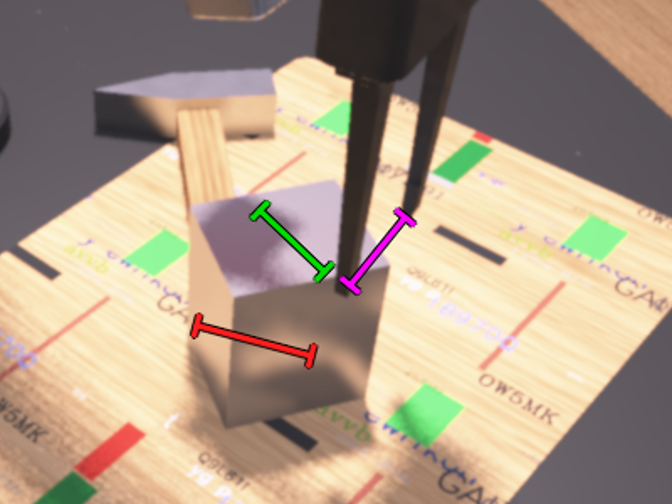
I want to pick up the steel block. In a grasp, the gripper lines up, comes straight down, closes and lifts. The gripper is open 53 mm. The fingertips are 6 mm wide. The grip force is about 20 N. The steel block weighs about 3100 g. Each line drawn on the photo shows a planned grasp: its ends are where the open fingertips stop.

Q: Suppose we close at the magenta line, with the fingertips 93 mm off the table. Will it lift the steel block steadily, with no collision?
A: No.
